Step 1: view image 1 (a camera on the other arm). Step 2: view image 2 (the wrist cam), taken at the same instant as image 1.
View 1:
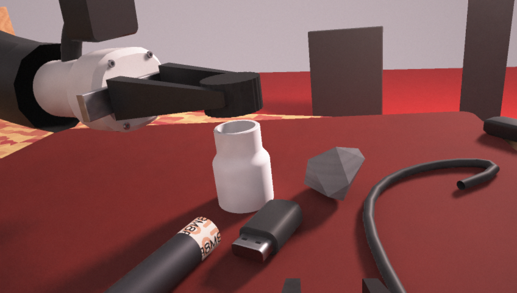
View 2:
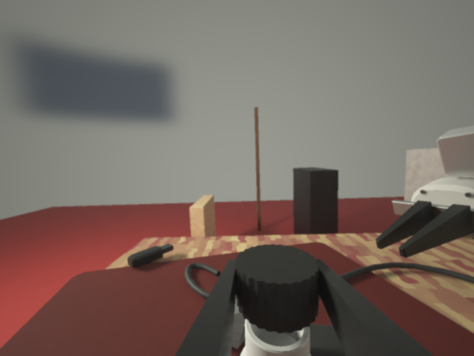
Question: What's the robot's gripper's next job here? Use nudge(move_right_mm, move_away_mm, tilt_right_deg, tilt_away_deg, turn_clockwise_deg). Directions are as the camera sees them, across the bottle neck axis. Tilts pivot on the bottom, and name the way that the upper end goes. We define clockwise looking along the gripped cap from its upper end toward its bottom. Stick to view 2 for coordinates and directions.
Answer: nudge(0.0, 0.0, 0, 0, 0)
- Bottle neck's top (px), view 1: (236, 126)
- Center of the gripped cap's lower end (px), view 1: (234, 109)
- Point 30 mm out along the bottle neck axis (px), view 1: (229, 77)
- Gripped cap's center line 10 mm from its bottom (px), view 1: (231, 92)
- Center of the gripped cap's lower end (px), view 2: (276, 300)
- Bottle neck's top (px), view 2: (276, 323)
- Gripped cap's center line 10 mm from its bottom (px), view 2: (275, 279)
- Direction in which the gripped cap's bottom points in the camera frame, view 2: [0.04, 0.99, 0.11]
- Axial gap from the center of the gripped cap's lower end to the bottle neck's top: 11.0 mm
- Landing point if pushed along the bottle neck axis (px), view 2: (276, 323)
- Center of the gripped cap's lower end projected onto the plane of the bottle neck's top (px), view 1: (236, 126)
